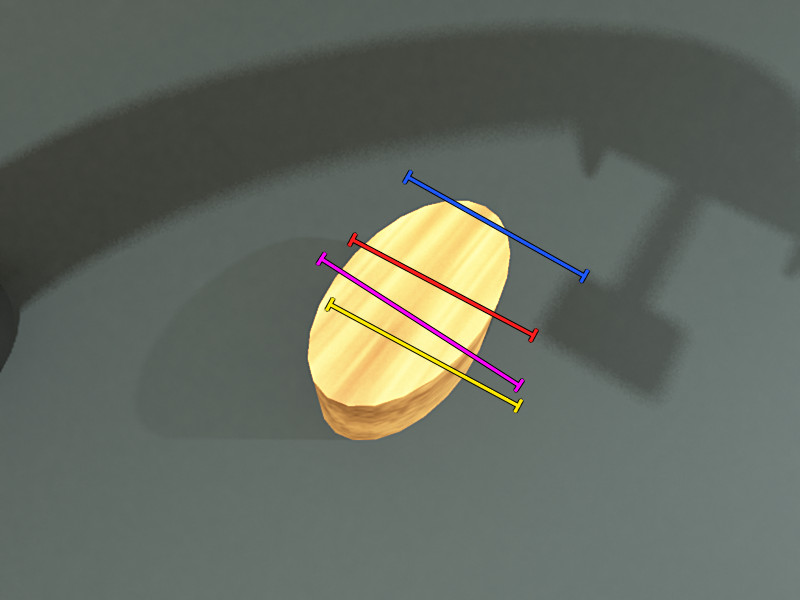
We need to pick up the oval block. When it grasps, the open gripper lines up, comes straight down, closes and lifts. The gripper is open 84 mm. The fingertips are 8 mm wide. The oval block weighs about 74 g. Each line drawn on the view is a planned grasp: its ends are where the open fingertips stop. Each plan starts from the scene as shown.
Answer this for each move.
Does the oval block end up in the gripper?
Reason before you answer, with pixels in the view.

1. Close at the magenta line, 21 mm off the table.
Open fingertips: [321, 258] and [519, 385]
Way in: clear.
The fingers overlap it by 14 mm from their tips.
Width at the pads: 50 mm
Once gripped, the pads press on it head-on.
Weight: about 74 g
Center of mass: [412, 316], 2 mm horizontally from the middle of where it's gripped
The pads can hold that.
Answer: Yes

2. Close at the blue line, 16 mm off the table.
Open fingertips: [407, 177] and [584, 276]
Way in: clear.
Between the pads: nothing. They close 6 mm to the side of it.
Answer: No
